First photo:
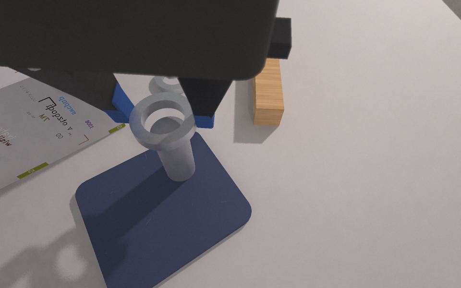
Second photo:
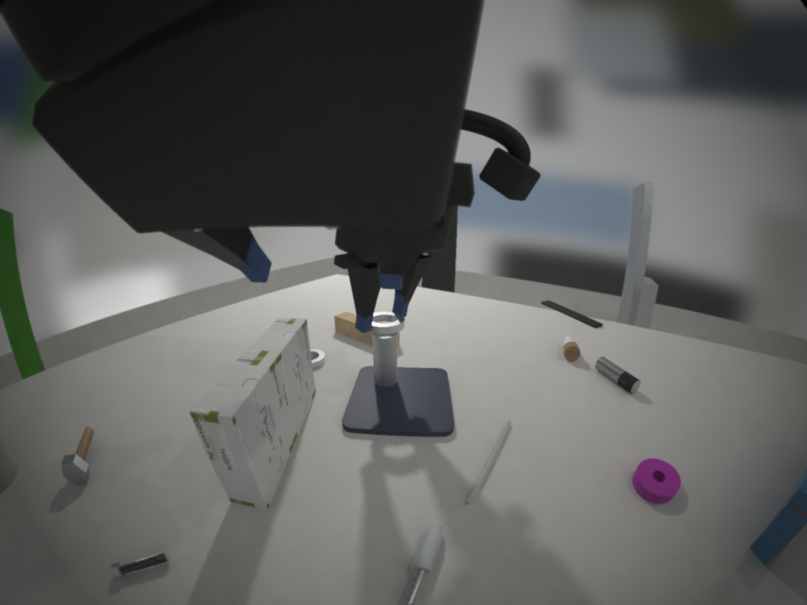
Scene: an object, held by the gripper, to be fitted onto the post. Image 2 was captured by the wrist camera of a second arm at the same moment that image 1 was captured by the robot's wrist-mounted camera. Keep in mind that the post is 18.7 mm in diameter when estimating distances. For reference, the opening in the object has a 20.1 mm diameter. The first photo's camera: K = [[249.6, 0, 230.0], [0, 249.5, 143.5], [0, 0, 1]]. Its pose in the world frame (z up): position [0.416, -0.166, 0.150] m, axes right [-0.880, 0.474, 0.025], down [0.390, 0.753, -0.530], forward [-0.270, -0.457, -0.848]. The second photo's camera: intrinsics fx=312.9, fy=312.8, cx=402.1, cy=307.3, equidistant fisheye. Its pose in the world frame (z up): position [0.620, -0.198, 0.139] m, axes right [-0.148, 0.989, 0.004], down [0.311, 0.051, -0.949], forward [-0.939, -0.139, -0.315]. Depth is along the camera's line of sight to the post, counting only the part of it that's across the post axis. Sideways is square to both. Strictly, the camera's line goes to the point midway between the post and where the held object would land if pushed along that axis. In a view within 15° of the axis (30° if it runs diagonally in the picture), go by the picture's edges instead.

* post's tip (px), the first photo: (168,130)
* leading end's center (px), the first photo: (165,124)
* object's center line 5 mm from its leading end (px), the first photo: (163,117)
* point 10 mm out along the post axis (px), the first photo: (164,118)
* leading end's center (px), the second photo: (384,326)
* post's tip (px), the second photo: (384,333)
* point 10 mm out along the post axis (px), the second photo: (384,320)
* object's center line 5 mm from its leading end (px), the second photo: (384,320)
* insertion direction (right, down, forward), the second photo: [0.00, 0.95, 0.31]
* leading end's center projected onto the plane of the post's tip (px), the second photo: (384,333)
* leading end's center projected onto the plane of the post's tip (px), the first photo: (167,131)
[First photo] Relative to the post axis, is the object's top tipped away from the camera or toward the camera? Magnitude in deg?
0°
